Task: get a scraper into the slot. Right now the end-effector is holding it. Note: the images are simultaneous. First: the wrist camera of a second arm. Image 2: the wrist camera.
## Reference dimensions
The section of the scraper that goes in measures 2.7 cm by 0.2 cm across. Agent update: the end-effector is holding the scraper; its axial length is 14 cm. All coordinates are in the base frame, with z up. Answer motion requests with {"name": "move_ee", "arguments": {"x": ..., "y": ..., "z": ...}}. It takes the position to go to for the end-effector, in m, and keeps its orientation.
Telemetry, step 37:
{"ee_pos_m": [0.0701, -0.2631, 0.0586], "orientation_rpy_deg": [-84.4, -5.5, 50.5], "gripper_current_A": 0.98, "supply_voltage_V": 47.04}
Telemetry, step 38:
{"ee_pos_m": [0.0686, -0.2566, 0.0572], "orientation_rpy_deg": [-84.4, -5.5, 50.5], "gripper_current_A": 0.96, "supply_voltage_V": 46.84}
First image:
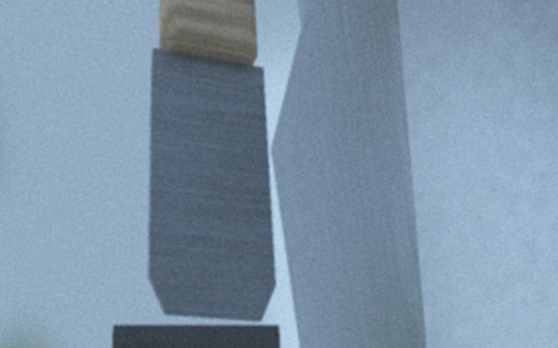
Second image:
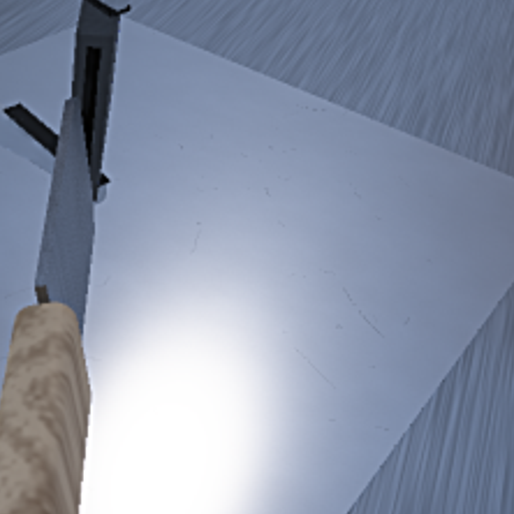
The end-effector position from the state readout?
[0.0686, -0.2566, 0.0572]

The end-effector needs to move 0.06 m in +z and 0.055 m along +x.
{"name": "move_ee", "arguments": {"x": 0.1236, "y": -0.2566, "z": 0.1172}}
